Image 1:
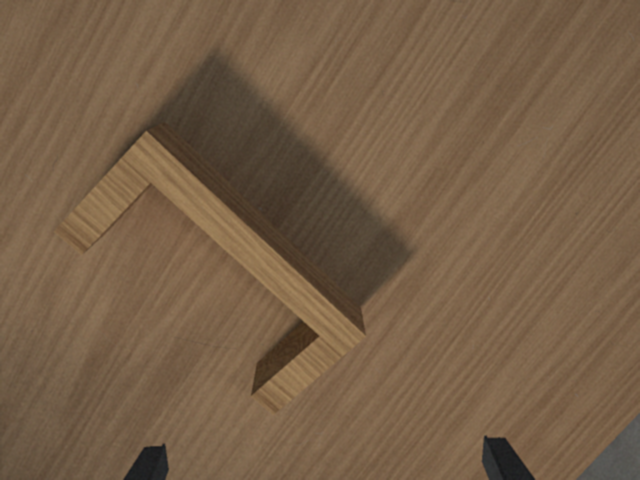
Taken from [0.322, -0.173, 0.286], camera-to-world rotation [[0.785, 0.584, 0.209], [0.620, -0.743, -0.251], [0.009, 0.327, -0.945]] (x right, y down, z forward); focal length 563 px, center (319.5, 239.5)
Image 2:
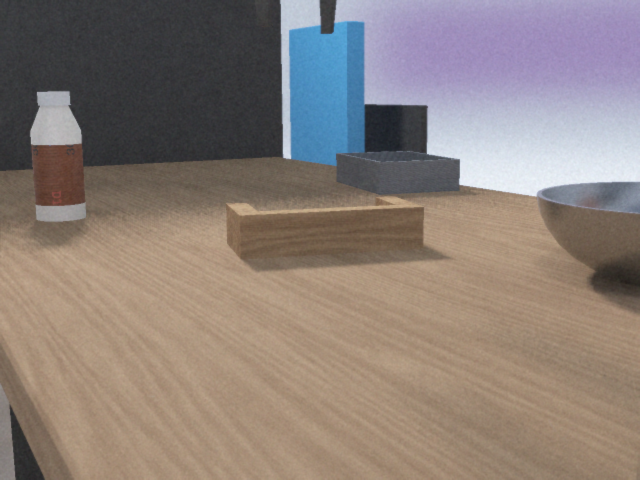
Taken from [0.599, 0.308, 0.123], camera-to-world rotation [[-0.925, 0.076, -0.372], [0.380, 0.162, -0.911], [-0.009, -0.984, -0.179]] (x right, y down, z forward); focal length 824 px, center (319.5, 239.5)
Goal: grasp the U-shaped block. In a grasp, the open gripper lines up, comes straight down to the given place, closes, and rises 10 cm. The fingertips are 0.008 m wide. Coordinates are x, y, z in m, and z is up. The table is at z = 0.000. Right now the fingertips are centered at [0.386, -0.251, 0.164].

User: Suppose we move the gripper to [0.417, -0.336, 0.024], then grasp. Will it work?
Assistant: No

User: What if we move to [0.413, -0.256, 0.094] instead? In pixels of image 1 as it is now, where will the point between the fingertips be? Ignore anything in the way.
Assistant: [368, 371]

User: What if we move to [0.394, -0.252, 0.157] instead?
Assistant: [342, 450]

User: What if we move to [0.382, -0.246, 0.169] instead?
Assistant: [324, 443]

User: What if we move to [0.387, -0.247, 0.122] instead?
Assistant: [331, 357]

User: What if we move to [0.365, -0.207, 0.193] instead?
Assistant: [388, 346]
